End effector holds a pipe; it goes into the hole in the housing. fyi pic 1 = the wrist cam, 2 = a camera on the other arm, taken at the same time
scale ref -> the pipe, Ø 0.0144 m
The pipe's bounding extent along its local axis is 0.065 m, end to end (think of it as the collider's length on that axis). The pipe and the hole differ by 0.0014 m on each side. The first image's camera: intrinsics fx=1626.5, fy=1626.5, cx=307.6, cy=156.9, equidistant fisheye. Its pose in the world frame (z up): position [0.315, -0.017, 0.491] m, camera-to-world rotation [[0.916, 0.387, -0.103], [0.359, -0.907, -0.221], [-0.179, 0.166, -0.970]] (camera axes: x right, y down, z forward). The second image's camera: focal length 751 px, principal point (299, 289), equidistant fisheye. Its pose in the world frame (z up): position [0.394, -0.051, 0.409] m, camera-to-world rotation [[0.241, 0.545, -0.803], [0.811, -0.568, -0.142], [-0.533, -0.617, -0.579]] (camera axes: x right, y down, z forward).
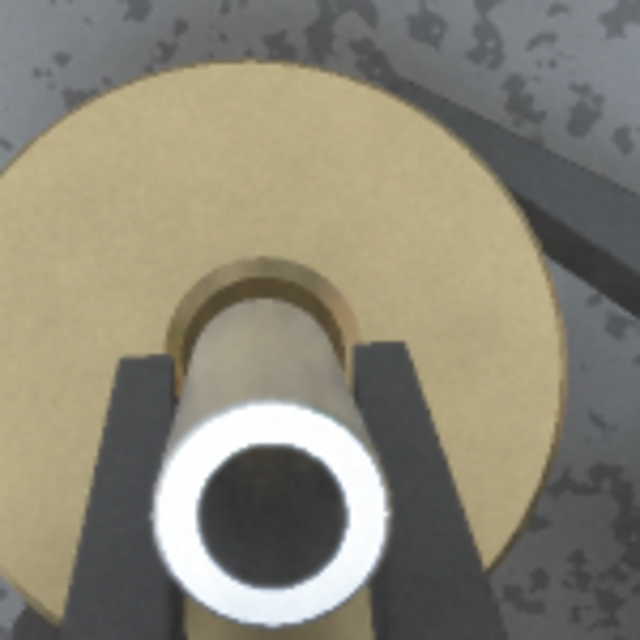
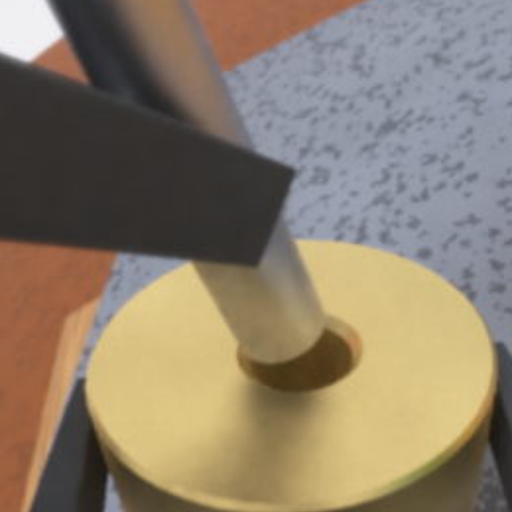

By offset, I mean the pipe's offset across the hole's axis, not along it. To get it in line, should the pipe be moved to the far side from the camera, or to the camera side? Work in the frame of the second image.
To the far side from the camera, 2 mm.
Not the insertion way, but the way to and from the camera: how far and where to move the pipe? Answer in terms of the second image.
2 mm farther from the camera
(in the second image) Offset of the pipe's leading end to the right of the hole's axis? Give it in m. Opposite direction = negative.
-0.003
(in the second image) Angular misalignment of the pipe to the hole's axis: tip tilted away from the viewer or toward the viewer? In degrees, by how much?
11° away
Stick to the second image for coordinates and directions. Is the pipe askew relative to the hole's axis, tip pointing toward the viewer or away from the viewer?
away
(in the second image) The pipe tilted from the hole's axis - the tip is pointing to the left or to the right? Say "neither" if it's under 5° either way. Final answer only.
right
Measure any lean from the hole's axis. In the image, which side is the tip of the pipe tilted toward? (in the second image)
Right
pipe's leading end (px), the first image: (263, 371)
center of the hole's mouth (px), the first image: (263, 352)
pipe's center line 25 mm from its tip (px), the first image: (265, 411)
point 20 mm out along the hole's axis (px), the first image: (263, 309)
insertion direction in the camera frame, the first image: [-0.03, 0.31, 0.95]
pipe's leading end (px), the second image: (280, 325)
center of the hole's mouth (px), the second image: (299, 349)
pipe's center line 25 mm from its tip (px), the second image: (221, 208)
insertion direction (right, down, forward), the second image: [0.05, 0.82, 0.57]
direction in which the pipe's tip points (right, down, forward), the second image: [0.29, 0.65, 0.70]
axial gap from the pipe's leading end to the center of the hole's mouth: 0.007 m
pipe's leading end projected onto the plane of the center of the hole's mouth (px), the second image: (283, 357)
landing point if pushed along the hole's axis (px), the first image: (263, 383)
